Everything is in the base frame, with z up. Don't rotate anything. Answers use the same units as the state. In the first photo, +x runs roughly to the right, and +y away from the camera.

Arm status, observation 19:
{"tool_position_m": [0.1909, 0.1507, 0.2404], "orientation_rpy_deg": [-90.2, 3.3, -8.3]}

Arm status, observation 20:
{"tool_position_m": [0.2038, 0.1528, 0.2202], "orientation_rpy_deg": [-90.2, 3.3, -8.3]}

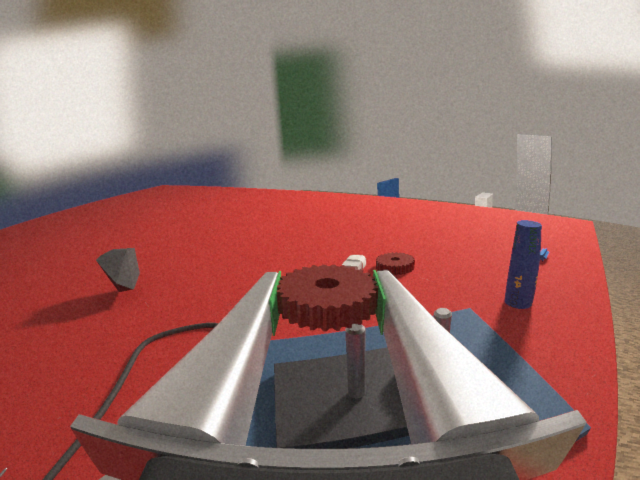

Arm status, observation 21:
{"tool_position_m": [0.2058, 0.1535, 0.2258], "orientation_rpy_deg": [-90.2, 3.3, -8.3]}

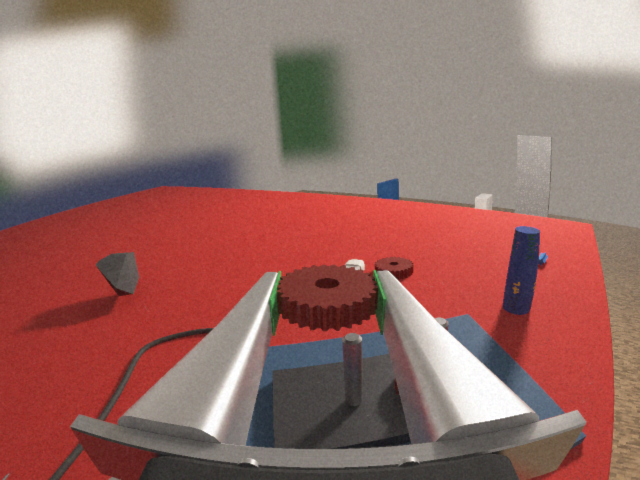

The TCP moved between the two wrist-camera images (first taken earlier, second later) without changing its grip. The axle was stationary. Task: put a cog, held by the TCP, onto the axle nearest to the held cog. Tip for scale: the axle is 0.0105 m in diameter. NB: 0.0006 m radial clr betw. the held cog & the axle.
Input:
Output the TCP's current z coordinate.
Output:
0.2258 m
